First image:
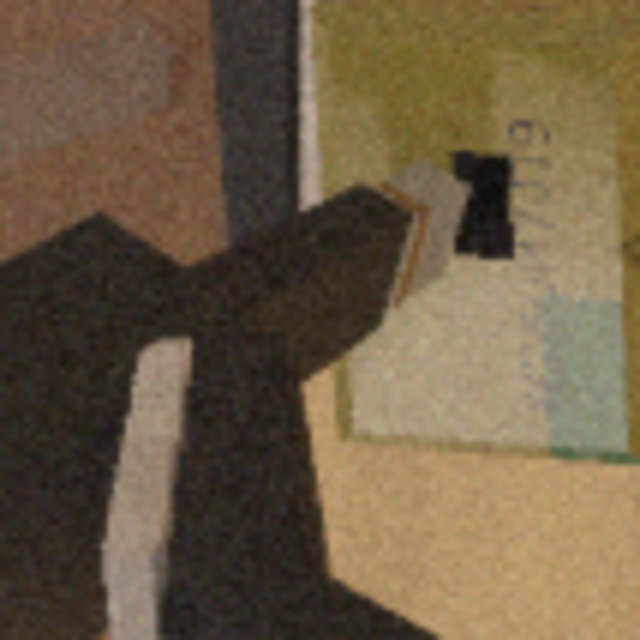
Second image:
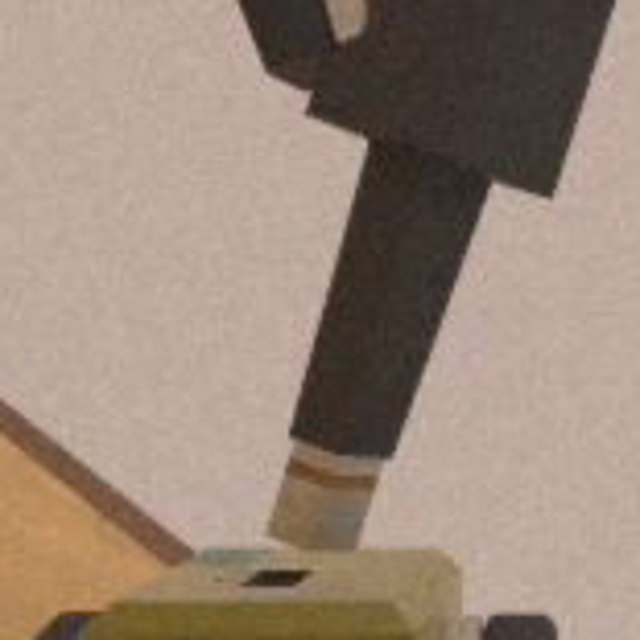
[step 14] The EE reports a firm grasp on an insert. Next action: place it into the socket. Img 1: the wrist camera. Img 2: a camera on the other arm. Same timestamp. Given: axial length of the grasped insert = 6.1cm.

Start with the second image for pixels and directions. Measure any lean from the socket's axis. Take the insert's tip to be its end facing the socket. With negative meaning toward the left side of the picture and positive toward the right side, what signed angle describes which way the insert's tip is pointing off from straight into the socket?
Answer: -18°

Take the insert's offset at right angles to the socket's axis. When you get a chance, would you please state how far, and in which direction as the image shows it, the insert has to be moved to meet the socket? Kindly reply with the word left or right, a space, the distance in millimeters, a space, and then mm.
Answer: left 2.1 mm
